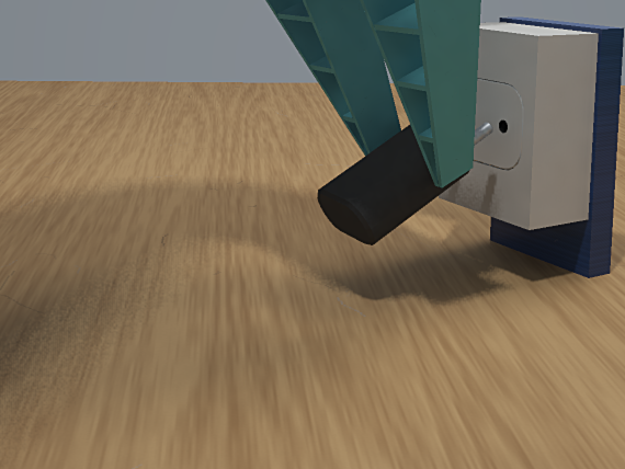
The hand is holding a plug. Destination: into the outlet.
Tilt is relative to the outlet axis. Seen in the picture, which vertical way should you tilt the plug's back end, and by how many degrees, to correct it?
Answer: Up, 27°
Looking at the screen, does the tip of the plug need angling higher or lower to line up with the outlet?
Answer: Lower
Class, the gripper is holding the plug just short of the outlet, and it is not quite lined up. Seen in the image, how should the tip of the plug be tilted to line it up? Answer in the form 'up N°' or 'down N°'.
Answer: down 27°
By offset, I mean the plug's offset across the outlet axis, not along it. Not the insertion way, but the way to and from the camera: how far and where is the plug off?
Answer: 1.6 mm too close to the camera
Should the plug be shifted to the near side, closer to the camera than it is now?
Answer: No
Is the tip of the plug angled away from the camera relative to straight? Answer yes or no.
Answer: no
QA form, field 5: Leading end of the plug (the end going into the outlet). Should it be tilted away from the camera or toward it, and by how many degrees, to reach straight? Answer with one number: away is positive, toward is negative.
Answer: 11°
